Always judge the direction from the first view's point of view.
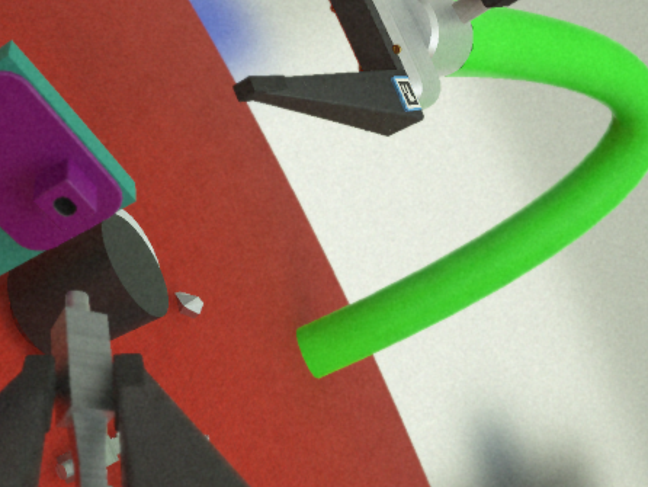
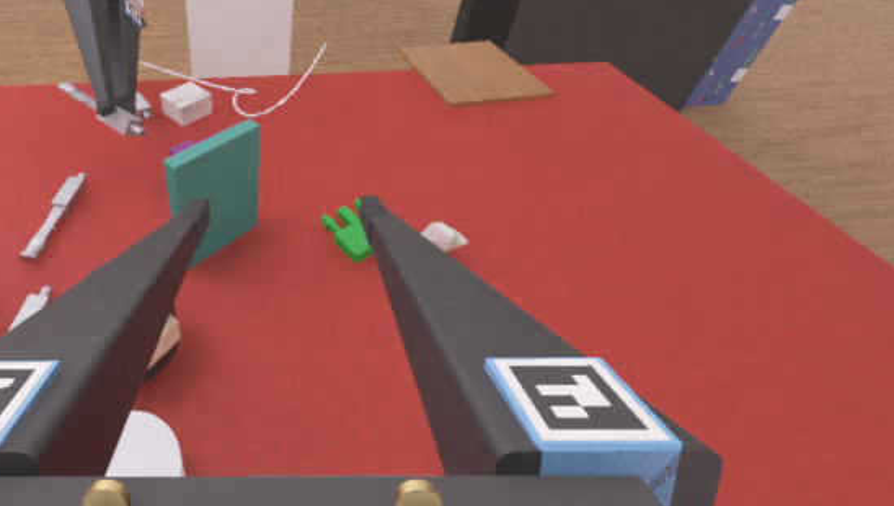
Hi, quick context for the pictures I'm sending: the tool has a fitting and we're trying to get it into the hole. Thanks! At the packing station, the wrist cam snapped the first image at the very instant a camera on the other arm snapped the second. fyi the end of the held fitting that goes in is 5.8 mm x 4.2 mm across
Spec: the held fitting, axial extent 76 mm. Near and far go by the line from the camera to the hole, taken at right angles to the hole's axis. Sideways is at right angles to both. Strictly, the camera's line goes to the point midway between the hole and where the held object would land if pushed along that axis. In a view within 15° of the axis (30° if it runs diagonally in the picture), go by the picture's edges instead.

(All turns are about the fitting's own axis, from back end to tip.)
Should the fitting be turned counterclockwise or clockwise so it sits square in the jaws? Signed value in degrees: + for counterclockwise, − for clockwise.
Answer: 24
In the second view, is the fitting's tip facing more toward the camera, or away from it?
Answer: toward
